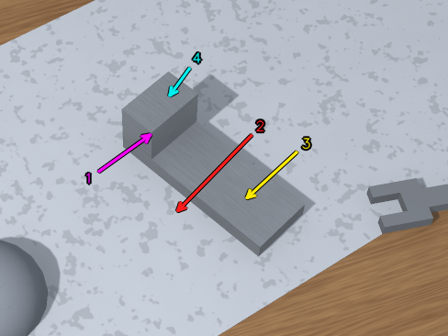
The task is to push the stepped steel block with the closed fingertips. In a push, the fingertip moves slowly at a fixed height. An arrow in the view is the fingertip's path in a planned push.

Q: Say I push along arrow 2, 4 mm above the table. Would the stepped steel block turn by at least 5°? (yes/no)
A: yes
